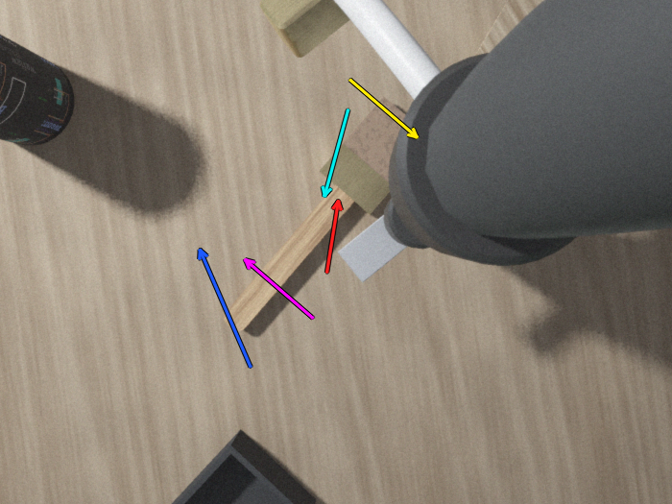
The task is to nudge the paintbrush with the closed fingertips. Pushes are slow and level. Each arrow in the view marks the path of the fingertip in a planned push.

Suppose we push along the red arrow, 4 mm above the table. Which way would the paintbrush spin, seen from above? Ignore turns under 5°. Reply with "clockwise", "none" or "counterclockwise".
clockwise
